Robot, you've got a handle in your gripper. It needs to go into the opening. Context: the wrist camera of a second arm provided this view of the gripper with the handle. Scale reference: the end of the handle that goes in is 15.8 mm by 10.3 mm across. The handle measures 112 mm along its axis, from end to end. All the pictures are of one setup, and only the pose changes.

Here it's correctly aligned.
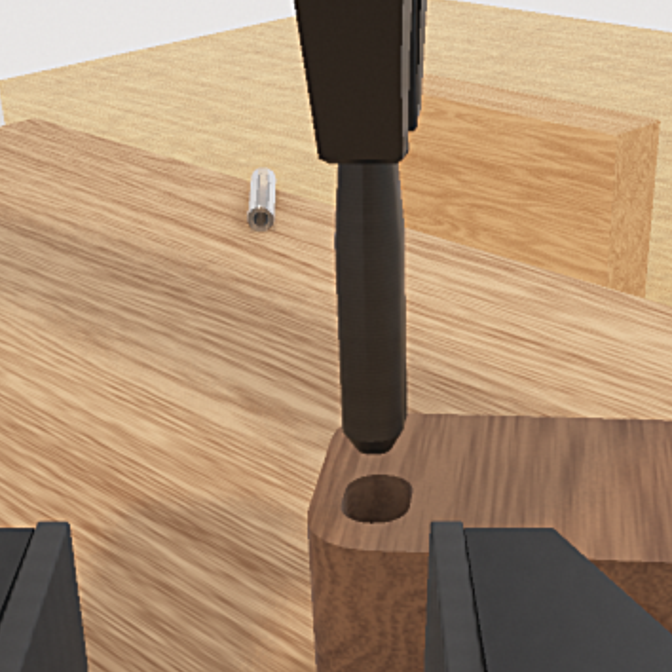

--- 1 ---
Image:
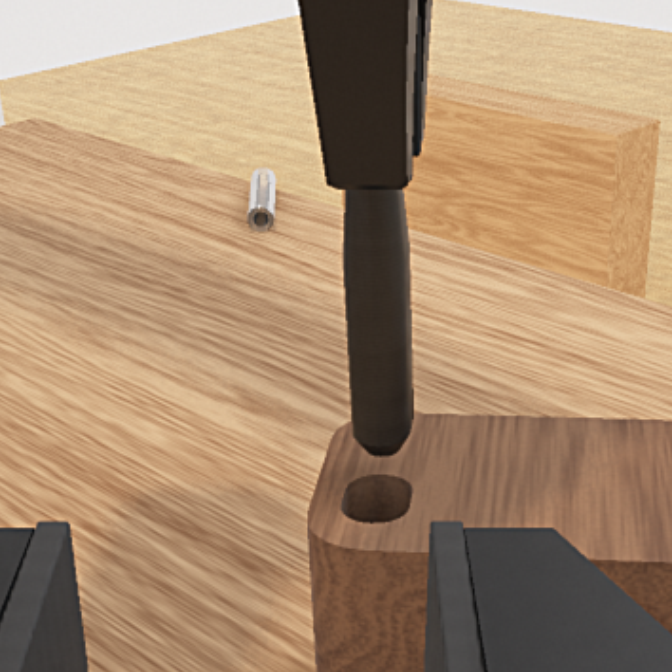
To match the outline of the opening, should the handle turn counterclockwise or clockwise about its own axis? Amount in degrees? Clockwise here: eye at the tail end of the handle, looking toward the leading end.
0°
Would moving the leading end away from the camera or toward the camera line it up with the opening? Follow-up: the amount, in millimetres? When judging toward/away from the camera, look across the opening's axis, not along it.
Toward, 11 mm

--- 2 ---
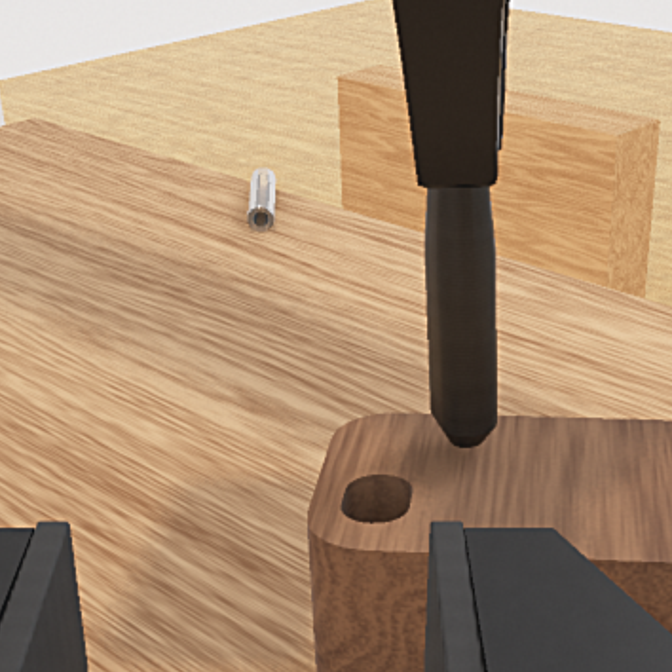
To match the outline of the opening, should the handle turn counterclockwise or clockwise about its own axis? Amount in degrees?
Clockwise, 22°
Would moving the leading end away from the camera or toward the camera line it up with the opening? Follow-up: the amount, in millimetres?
Toward, 18 mm

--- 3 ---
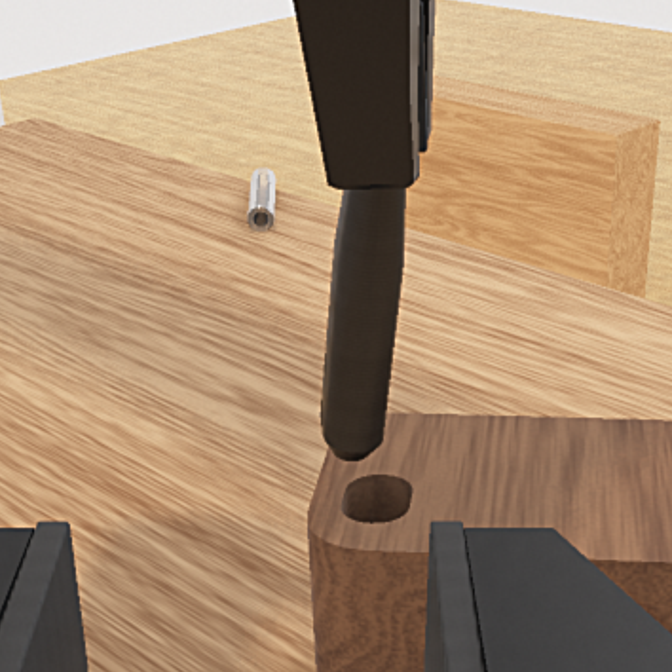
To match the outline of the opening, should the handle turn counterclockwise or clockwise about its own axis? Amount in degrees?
Clockwise, 13°
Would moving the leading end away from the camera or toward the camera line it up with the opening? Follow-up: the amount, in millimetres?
Toward, 1 mm

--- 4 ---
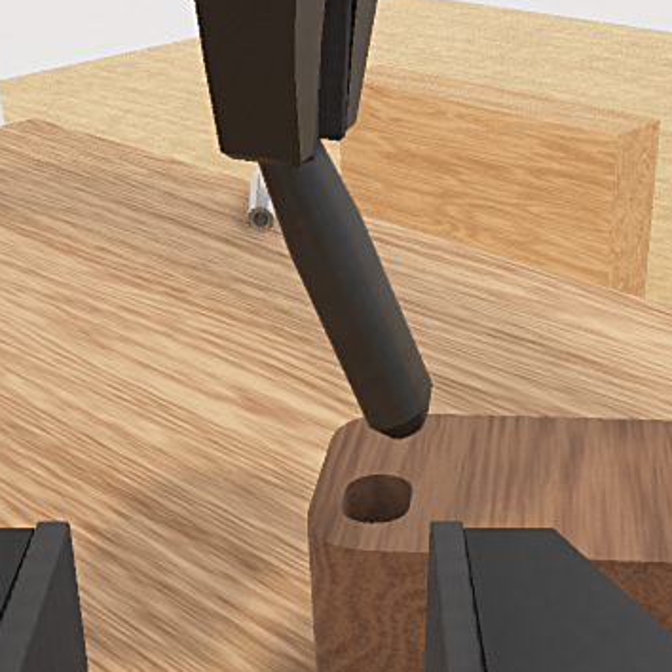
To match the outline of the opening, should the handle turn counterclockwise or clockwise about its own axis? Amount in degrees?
Counterclockwise, 9°
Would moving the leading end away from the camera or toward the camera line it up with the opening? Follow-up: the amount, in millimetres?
Toward, 1 mm

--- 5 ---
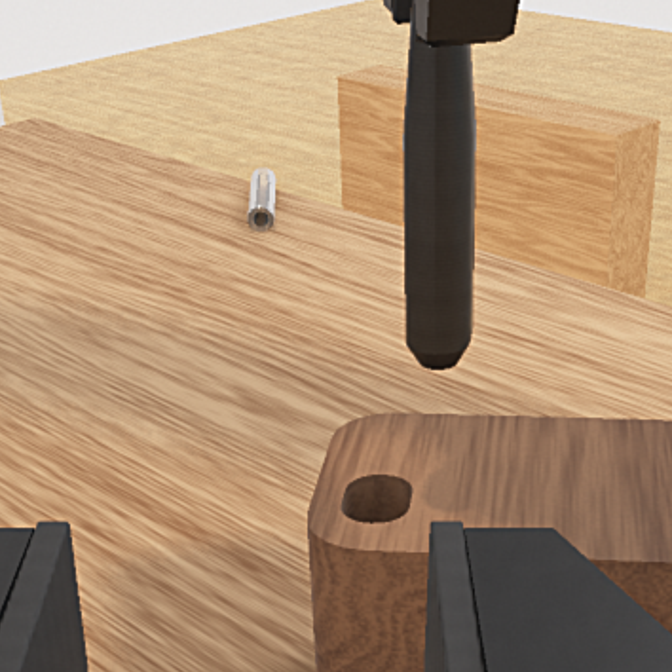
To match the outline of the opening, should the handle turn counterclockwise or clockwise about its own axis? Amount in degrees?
0°
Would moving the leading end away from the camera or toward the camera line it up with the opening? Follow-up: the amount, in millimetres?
Away, 2 mm

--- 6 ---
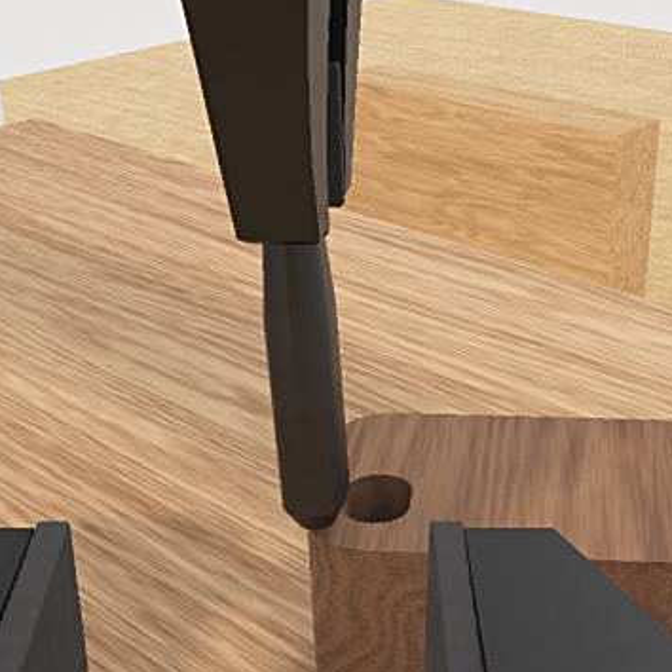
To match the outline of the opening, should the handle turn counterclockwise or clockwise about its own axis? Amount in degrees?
Counterclockwise, 2°
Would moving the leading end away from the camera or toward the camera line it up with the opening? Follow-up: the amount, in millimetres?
Away, 8 mm

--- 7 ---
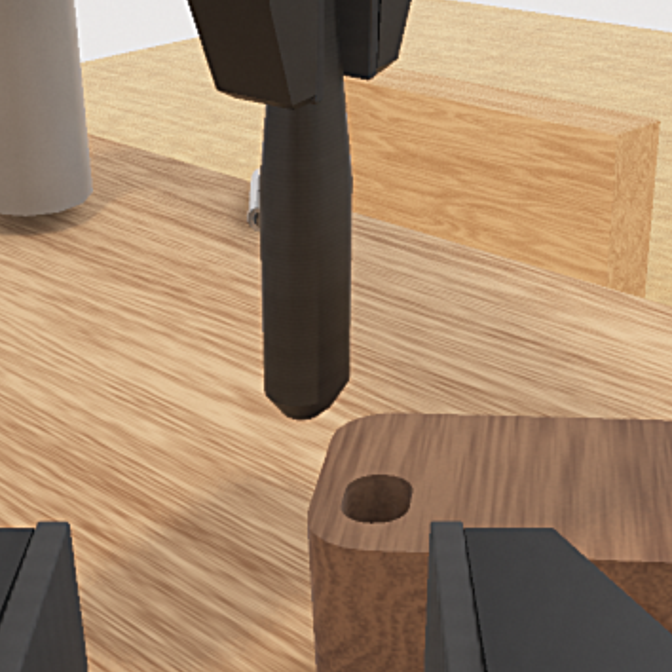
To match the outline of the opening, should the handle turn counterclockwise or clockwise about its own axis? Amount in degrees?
Counterclockwise, 25°
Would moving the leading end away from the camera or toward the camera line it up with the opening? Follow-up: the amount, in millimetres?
Away, 9 mm
